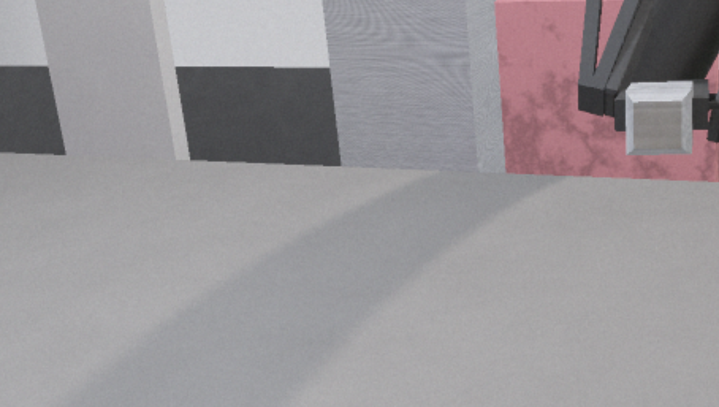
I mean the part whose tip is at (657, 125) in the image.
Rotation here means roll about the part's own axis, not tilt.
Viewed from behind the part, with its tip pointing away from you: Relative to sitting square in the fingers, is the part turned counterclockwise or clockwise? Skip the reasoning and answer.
Clockwise

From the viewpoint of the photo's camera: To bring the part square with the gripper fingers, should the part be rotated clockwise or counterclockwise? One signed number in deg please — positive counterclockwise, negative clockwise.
-14

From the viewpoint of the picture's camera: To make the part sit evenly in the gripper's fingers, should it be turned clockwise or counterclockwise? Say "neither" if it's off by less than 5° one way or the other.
Clockwise
